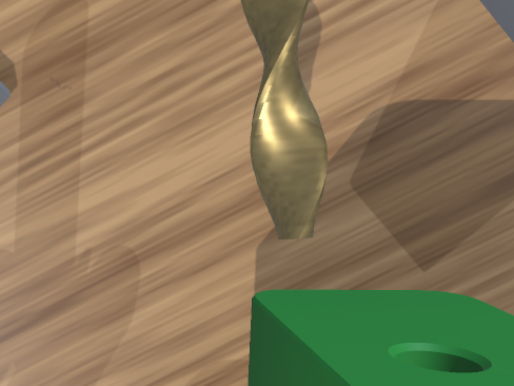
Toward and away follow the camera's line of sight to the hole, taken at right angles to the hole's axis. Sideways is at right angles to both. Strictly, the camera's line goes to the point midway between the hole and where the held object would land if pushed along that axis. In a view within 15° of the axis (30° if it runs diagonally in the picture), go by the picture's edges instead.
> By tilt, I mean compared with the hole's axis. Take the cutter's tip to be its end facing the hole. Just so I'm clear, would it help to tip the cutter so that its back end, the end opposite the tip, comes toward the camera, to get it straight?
Yes
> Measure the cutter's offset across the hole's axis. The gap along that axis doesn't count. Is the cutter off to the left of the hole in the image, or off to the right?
It's off to the left.
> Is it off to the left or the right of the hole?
left
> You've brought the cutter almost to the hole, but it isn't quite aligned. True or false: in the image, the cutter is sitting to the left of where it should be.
True
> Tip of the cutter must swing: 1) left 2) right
1
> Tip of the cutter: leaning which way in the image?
Right
